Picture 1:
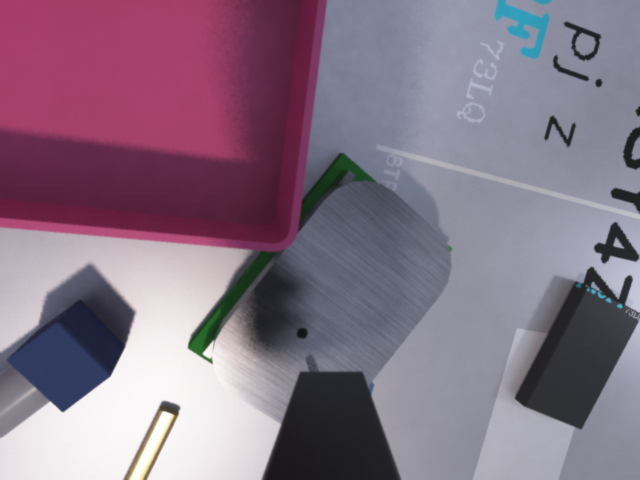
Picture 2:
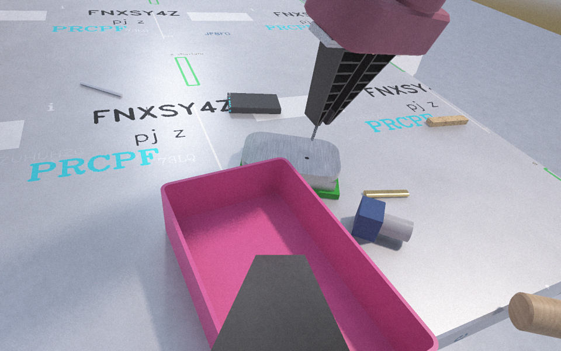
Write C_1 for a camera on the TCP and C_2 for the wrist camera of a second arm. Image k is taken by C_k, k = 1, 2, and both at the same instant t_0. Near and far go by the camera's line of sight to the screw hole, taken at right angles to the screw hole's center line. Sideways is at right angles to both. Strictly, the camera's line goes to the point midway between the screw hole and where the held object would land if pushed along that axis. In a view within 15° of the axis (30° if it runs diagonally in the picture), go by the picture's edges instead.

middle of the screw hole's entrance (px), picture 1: [302, 333]
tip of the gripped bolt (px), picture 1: [309, 357]
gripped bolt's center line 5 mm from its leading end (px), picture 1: [312, 367]
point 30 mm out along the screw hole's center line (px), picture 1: [319, 371]
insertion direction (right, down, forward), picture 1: [-0.23, -0.16, 0.96]
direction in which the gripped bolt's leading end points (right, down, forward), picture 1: [-0.23, -0.33, 0.92]
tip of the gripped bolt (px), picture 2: [311, 140]
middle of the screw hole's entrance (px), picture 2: [307, 157]
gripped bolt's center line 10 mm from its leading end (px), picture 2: [315, 130]
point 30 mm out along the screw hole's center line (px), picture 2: [312, 130]
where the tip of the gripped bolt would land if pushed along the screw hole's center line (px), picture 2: [307, 158]
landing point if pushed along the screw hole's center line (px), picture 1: [299, 334]
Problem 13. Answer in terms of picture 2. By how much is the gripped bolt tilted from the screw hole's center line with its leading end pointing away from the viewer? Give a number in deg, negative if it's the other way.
-7
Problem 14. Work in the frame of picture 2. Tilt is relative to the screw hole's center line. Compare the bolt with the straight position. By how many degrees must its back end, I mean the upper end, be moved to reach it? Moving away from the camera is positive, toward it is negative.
-7°
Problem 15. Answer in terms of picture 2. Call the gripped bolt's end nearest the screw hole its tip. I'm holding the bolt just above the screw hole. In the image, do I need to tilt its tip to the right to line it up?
Yes
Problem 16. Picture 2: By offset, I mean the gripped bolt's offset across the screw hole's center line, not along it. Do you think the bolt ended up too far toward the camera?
Yes
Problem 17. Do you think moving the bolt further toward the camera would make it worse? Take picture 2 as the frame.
Yes
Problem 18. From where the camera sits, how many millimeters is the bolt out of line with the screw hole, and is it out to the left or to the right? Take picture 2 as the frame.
0.9 mm, to the right
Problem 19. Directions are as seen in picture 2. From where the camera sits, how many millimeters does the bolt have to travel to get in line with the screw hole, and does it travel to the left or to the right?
0.9 mm, to the left
